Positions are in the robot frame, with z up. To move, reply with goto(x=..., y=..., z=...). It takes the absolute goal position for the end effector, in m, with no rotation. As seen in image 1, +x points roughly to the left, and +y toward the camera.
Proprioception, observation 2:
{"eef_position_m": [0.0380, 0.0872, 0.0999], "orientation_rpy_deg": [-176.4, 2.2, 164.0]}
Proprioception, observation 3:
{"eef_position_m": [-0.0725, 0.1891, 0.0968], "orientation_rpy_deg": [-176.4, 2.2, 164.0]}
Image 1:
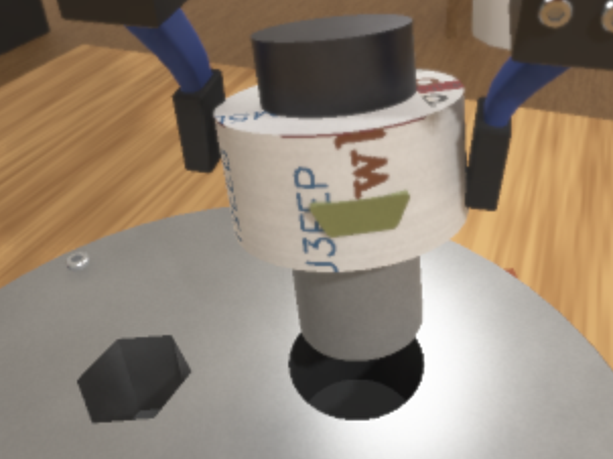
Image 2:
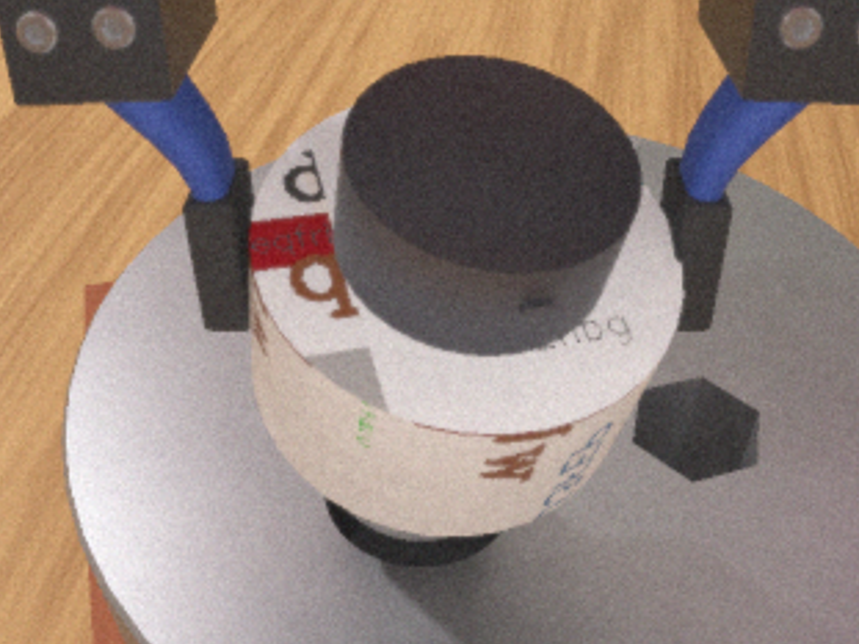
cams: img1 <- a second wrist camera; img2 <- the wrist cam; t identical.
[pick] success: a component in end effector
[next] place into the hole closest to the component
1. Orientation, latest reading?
[-176.4, 2.2, 164.0]
